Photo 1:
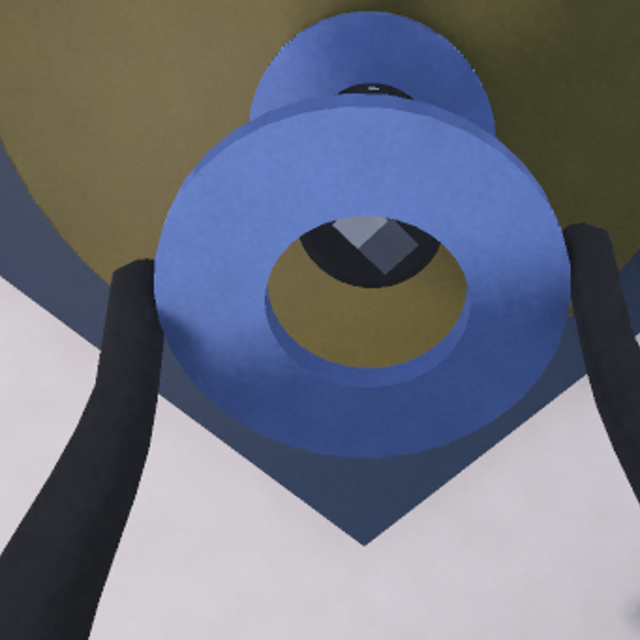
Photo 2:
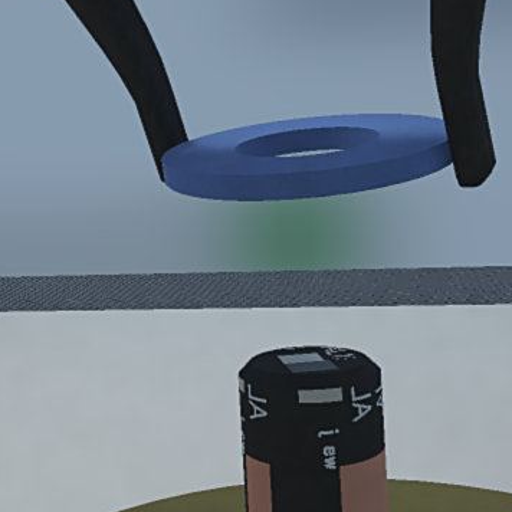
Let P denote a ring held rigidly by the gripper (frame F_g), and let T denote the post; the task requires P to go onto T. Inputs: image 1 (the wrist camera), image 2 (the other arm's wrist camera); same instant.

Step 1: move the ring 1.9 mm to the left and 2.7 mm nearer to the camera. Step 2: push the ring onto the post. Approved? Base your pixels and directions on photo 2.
No. Tilt the ring's tail end 3° to the right and 7° further from the camera, pivoting on its leading end. Then make that move, and slide it straight on.
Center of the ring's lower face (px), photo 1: [368, 289]
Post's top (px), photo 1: [370, 224]
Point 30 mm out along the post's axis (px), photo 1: [367, 305]
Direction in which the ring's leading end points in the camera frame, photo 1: [-0.11, -0.63, 0.77]
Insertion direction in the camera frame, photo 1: [-0.09, -0.52, 0.85]
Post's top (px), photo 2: [308, 359]
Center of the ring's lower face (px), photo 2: [309, 165]
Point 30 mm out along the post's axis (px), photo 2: [298, 181]
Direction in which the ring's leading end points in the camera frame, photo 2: [0.12, 0.98, 0.15]
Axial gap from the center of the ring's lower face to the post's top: 32.5 mm
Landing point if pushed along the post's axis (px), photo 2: [319, 355]
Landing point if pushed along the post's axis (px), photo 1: [372, 203]
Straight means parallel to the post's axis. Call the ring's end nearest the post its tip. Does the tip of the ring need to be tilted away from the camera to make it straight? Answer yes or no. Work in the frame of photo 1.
yes
